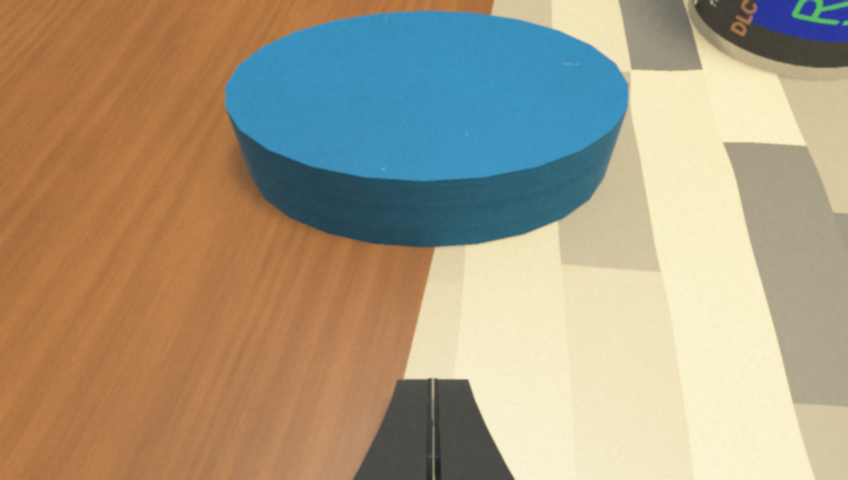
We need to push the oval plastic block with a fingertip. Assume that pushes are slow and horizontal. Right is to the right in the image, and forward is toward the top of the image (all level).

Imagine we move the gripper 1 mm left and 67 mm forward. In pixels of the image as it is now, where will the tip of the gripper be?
(427, 174)

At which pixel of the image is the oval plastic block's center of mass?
(426, 122)

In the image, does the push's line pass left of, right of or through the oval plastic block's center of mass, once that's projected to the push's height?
Through it

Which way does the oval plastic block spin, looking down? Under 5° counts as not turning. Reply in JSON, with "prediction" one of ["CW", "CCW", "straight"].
{"prediction": "straight"}
